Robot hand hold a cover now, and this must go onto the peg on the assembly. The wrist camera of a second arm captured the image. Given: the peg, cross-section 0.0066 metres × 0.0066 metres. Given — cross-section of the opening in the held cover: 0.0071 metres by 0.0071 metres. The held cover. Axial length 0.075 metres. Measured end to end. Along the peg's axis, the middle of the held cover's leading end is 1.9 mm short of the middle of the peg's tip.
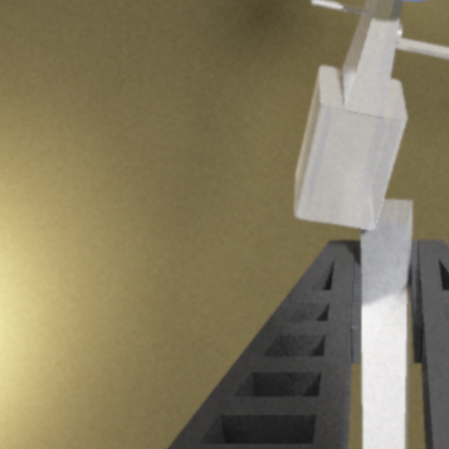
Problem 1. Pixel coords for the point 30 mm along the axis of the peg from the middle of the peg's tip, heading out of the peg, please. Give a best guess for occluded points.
[388, 1]
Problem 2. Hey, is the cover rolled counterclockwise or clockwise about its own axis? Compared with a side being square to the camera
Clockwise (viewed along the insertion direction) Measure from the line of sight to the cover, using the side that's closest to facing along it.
counterclockwise
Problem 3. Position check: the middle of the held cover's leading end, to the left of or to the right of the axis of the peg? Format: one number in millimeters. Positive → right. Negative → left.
-8
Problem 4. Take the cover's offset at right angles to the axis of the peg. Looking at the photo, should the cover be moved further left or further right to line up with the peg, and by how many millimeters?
Further right, 8 mm
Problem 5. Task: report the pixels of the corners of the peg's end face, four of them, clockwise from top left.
[367, 197], [412, 200], [407, 222], [360, 219]
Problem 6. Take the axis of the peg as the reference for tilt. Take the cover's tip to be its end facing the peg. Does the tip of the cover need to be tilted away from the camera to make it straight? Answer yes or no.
no
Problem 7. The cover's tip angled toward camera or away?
away
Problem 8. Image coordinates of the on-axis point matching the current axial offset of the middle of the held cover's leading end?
[387, 198]
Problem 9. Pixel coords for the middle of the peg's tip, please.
[387, 210]
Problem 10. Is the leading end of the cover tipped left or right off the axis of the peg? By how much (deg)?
left, 14 deg
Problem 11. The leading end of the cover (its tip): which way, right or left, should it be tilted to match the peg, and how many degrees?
Right, 14°
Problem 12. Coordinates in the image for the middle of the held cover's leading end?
[333, 202]
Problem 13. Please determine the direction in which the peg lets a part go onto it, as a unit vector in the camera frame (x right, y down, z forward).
[0.00, 0.88, 0.47]
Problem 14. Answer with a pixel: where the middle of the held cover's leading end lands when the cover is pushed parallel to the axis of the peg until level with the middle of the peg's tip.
[334, 214]
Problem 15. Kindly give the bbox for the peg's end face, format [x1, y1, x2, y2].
[360, 197, 412, 222]
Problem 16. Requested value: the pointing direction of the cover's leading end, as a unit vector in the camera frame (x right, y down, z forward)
[-0.24, 0.81, 0.53]
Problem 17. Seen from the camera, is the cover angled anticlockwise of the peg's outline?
Yes
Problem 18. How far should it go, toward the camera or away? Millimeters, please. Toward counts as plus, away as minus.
-1 mm
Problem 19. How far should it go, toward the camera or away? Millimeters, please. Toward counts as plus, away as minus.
-1 mm
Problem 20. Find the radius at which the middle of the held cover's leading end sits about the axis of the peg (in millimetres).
8 mm
